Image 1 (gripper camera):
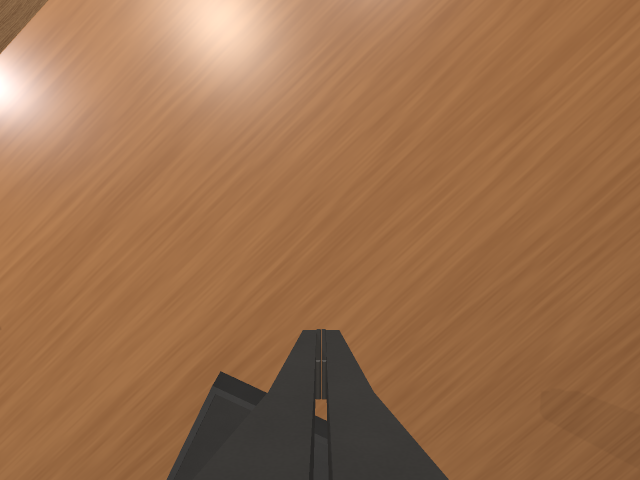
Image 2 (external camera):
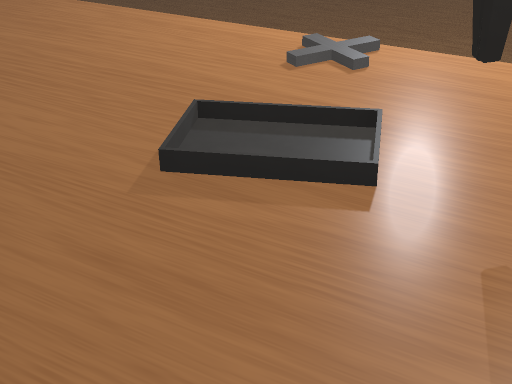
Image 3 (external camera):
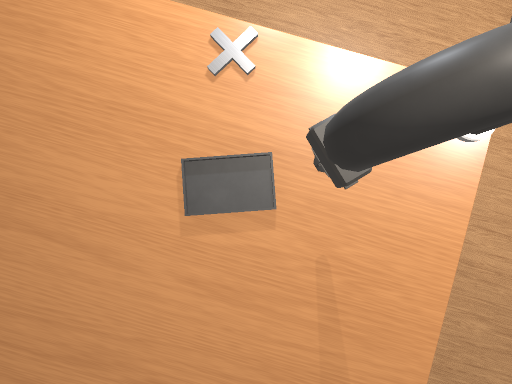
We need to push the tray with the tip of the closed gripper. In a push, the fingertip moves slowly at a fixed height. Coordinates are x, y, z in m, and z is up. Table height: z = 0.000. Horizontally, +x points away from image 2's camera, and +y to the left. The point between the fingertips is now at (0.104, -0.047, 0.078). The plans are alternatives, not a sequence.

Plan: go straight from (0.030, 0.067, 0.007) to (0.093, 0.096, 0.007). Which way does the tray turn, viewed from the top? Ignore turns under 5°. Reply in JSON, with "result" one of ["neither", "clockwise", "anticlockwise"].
{"result": "anticlockwise"}

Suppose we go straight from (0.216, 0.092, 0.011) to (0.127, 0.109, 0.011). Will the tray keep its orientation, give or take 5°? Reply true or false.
true

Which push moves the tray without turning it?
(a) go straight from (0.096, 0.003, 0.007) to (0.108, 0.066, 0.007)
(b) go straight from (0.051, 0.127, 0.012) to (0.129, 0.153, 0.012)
(a)

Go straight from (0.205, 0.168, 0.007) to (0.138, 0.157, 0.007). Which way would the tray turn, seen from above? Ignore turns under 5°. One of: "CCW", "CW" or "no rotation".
CCW

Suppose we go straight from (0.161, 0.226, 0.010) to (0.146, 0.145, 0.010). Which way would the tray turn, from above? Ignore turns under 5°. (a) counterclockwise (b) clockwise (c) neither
b

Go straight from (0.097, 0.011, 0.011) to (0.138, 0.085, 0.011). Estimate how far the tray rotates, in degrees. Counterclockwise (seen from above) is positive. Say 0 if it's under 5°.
20

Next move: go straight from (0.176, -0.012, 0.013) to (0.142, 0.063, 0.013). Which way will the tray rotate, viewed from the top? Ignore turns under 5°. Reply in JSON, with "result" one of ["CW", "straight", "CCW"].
{"result": "CW"}

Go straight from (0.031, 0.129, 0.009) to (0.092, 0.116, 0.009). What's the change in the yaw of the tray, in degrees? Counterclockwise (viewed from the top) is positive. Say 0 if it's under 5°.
0

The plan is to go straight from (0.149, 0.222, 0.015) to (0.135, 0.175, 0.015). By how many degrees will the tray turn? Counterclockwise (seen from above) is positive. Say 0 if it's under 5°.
0

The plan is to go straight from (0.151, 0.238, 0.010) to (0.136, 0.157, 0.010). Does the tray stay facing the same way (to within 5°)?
Yes.
